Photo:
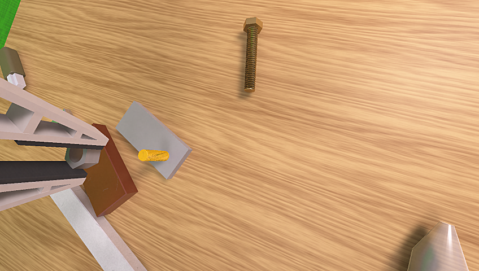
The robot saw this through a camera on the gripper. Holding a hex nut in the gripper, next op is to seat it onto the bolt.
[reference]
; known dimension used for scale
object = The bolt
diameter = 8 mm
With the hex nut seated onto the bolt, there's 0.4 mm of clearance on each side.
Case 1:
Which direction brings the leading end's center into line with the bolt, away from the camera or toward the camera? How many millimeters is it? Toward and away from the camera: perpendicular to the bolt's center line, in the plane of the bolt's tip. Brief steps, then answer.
Leading end at (90, 153), bolt at (142, 155)
Gap along the axis ≈ 34.9 mm
Pushed straight on, it lands at (142, 155)
Its miss has a component of 0.2 px toward the camera
Scale that way ≈ 1.27 px/mm
Offset = 0.2 / 1.27 = 0.2 mm
=> Away, 0.2 mm
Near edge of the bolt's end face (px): (147, 155)
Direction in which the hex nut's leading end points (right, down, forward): [0.27, 0.12, 0.95]
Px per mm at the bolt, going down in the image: 1.5
